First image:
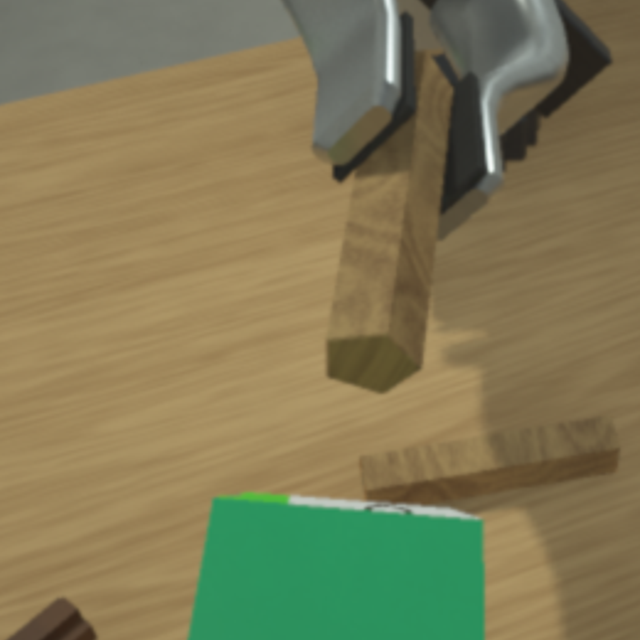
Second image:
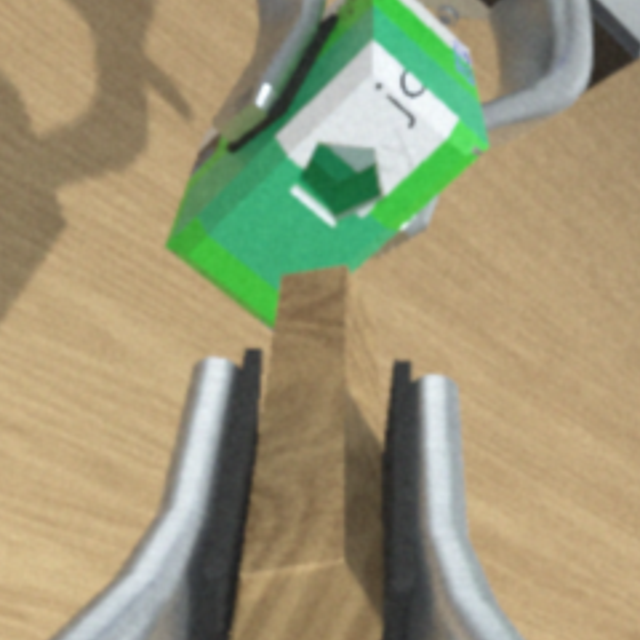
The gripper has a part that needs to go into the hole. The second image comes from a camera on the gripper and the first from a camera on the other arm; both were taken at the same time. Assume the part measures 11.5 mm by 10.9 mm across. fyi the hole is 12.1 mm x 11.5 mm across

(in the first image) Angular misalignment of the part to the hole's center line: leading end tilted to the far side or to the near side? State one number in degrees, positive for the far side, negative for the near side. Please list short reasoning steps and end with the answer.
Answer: Leading end at [368, 364]
30 mm back along its center line: [395, 178]
If it were straight, that would be at [382, 193]
The difference has a component of 16.6 px to the near side
At about 6.3 px/mm, that's 16.6 / 6.3 = 2.6 mm
Its rear end leans asin(2.6 / 30) = 5° that way, so its leading end points to the far side
=> +5
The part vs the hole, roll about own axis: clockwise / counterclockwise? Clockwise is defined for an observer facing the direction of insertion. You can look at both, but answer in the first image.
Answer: Counterclockwise
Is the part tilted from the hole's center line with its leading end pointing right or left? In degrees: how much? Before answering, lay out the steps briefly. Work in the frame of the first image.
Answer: Leading end at [368, 364]
30 mm back along its center line: [395, 178]
If it were straight, that would be at [382, 193]
The difference has a component of 12.2 px right
At about 7.76 px/mm, that's 12.2 / 7.76 = 1.6 mm
Its rear end leans asin(1.6 / 30) = 3° that way, so its leading end points left
=> Left, 3°
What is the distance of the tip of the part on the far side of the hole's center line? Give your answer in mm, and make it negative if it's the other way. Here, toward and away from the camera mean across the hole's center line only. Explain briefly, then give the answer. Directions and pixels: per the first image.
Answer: The first image: leading end at [368, 364], hole at [351, 587]
The second image: leading end at [321, 309], hole at [340, 182]
Let g be the gap along the axis, d the offset away from the first image's camera, and s the offset to the right in the first image
s ≈ 0.0 mm
In the first image it looks 25.0 mm out along the axis: 0.87 g - 0.5 d = 25.0
In the second image it looks 14.1 mm out along the axis: 0.44 g + 0.69 d - 0.58 s = 14.1
Solving: g = 29.6 mm, d = 1.5 mm
=> +1.5
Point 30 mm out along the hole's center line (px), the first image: [369, 353]
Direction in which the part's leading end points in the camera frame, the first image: [-0.10, 0.85, -0.53]
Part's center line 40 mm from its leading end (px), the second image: [308, 544]
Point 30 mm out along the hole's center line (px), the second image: [331, 301]
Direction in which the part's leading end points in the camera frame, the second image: [-0.05, -0.31, 0.95]
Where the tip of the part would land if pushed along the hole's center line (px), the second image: [331, 189]
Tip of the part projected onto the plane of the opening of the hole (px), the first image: [351, 595]
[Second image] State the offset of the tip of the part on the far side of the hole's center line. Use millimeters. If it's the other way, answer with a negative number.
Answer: +1.2
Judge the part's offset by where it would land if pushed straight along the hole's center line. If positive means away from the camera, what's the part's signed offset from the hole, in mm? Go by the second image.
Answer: +1.2 mm
